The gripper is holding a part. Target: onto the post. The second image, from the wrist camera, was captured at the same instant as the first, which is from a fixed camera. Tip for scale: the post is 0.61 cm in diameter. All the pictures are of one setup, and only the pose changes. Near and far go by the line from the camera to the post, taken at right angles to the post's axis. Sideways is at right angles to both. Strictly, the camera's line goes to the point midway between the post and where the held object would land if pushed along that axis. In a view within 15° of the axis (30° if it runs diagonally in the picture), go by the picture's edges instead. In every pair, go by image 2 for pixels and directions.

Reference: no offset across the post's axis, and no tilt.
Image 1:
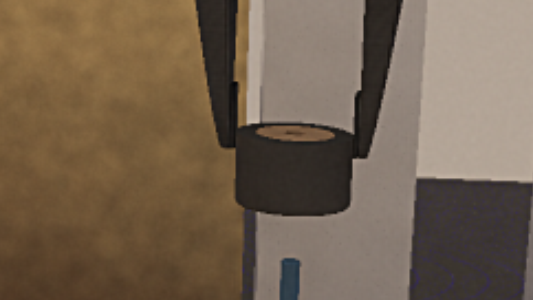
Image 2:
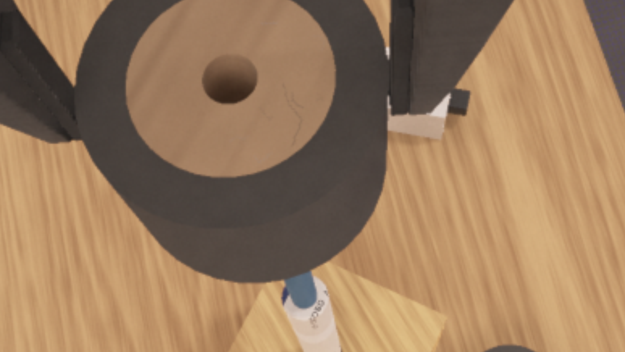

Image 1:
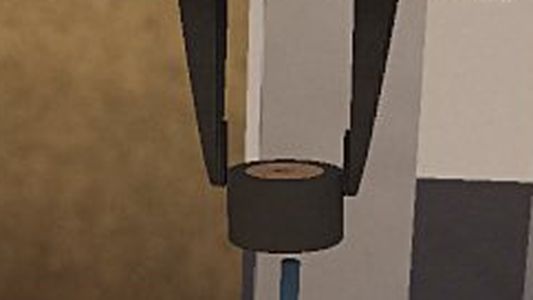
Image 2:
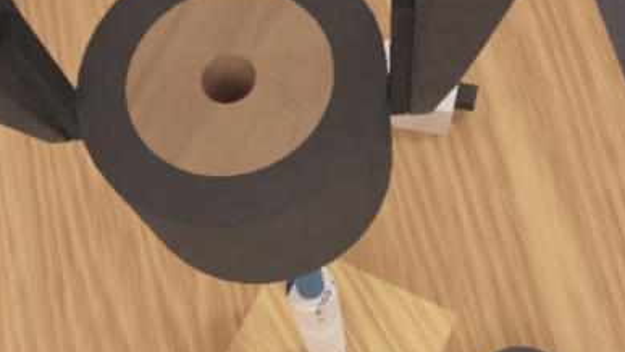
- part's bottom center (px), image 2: (264, 163)
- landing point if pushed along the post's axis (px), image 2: (270, 182)

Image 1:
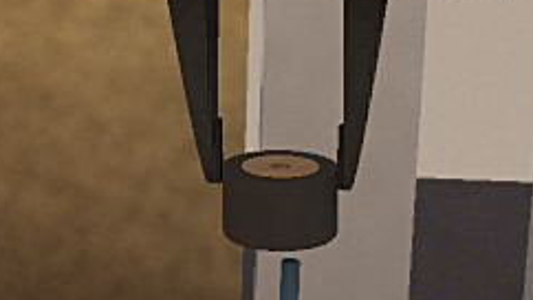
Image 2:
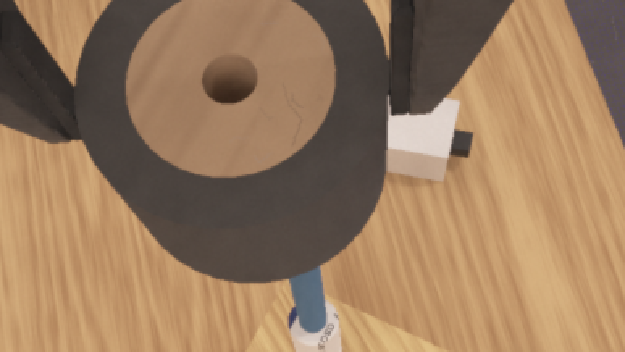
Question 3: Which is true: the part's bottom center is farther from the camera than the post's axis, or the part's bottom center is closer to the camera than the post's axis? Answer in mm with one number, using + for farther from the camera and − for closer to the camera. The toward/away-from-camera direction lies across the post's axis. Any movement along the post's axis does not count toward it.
+4.1
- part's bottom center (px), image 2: (258, 162)
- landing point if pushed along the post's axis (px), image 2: (264, 187)

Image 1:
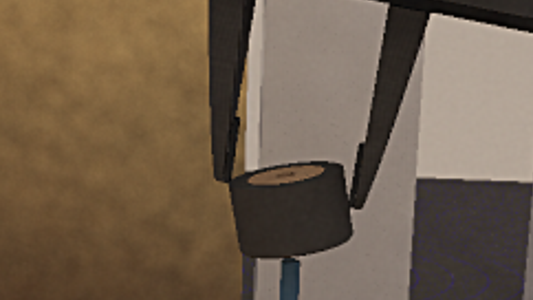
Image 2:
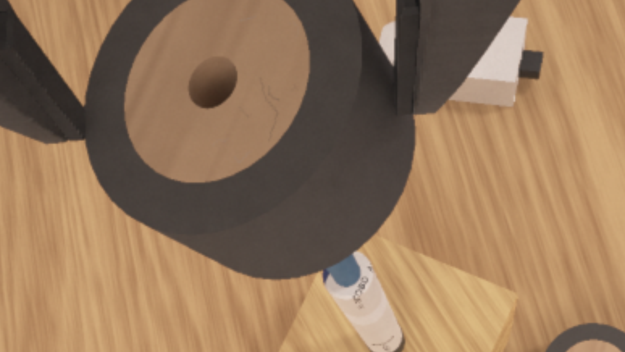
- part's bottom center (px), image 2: (291, 155)
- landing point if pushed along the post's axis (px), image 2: (300, 171)
